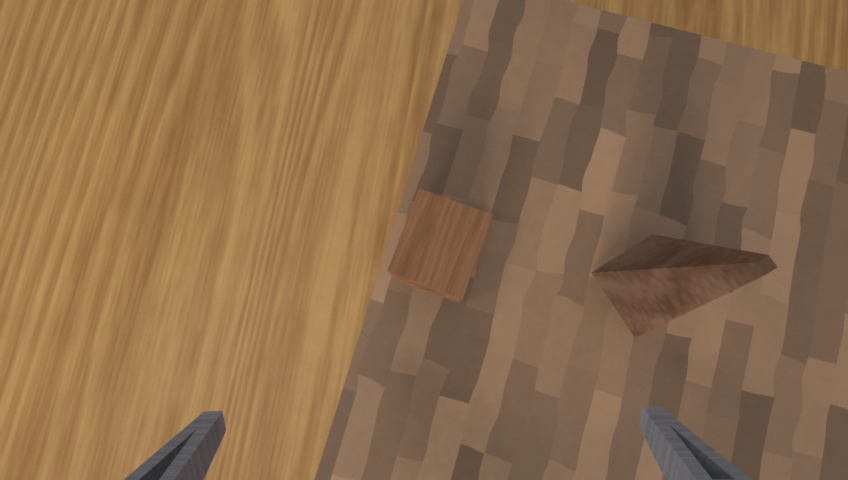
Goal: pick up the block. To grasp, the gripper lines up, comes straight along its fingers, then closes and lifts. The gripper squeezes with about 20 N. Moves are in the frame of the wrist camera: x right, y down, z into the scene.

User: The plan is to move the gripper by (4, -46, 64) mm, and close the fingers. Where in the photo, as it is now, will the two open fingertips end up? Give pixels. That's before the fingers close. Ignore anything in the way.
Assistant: (307, 232) and (573, 228)

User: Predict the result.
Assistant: It's held firmly, and lifts cleanly.
